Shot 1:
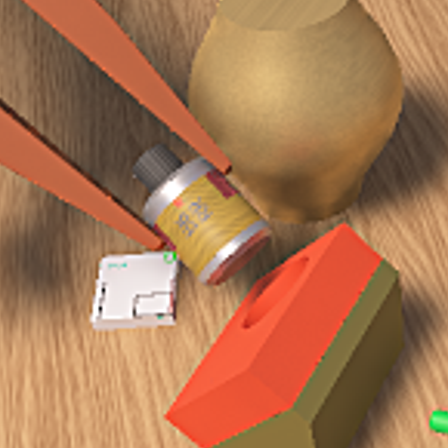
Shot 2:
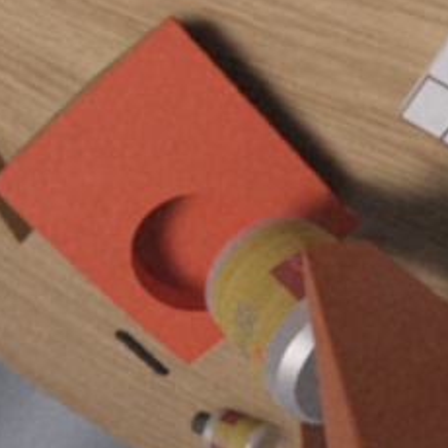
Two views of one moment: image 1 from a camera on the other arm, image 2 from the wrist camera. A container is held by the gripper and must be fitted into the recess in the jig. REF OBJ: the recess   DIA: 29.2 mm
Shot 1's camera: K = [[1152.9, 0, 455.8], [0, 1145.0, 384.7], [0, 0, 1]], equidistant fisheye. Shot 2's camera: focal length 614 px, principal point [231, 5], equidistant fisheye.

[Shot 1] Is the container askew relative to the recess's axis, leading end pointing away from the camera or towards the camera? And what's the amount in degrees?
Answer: Towards, 17°
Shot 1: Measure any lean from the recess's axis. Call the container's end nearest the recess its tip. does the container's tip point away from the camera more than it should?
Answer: no
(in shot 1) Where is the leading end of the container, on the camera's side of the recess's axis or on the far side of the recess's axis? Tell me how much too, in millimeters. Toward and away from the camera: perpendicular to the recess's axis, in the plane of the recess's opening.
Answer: Far side, 13 mm
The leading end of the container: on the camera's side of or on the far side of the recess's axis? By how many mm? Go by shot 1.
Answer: Far side, 13 mm
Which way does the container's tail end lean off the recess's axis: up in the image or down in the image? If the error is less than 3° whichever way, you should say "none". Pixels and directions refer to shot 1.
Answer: Up
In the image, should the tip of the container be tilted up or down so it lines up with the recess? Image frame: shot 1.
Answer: up
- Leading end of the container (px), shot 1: [242, 260]
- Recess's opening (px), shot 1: [275, 292]
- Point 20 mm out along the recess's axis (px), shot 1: [226, 248]
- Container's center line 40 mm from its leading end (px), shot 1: [158, 168]
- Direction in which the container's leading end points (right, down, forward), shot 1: [0.67, 0.74, 0.07]
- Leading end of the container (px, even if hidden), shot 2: [267, 273]
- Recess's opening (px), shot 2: [198, 255]
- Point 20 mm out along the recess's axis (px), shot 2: [204, 299]
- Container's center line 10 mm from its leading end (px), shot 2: [291, 298]
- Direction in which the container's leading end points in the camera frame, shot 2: [-0.40, -0.10, 0.91]
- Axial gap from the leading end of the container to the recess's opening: 12 mm
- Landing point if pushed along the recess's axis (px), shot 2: [257, 249]
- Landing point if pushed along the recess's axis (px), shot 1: [270, 285]
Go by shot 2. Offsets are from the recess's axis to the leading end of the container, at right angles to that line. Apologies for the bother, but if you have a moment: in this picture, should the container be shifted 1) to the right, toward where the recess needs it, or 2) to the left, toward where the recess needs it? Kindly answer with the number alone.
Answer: 2
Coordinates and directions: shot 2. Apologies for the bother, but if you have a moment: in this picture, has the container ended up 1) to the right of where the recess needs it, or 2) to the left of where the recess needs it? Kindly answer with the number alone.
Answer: 1
